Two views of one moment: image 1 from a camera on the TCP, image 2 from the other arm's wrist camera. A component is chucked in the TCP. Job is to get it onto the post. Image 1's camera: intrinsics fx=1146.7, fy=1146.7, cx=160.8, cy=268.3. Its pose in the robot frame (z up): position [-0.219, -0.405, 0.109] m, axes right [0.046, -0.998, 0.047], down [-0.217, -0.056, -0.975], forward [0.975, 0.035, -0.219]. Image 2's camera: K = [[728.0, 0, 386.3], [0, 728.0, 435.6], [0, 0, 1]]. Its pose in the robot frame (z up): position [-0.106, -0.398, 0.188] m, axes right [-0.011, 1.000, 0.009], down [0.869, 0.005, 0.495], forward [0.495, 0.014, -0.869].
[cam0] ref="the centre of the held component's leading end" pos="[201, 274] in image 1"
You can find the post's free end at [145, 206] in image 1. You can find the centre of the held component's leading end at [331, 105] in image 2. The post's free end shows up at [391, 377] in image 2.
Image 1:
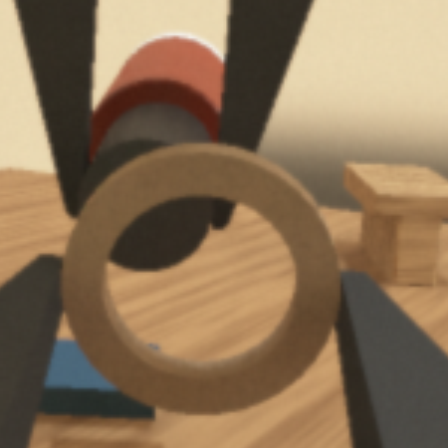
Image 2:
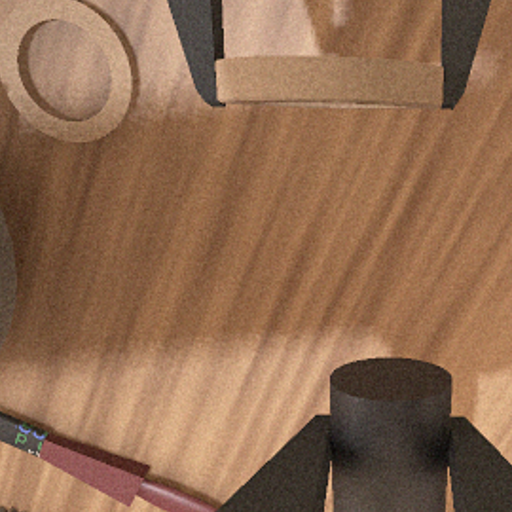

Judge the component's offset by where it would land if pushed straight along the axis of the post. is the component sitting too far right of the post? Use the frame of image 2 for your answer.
no
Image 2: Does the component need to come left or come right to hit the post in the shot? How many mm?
Right, 8.6 mm
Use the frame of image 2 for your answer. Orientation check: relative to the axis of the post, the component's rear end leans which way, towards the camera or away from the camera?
away
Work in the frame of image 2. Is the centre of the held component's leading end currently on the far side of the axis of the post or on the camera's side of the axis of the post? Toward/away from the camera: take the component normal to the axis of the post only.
camera's side
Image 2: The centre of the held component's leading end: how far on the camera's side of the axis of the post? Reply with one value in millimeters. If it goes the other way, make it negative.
2.4
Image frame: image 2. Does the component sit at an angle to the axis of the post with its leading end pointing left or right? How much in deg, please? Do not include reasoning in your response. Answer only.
0.7° left
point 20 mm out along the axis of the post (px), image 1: [135, 244]
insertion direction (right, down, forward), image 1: [0.05, -0.29, 0.96]
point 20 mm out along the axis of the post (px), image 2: [392, 250]
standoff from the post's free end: 39.5 mm
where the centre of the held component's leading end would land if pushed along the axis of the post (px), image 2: [336, 383]
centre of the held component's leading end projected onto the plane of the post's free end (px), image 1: [205, 192]
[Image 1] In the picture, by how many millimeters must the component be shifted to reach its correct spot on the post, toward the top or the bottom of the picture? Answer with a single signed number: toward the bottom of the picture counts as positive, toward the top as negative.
+2.2 mm
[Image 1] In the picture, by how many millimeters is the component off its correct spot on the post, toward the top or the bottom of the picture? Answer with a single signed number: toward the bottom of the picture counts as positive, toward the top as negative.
-2.2 mm
